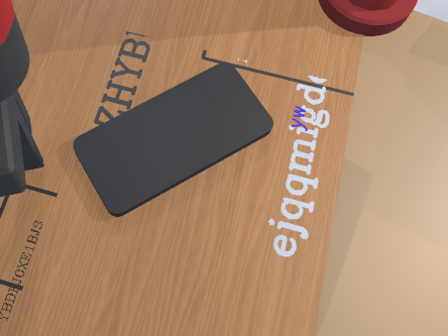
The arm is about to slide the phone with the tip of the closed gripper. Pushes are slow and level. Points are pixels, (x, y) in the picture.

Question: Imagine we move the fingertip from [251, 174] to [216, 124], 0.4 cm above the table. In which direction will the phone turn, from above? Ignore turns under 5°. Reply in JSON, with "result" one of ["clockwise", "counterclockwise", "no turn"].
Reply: {"result": "counterclockwise"}
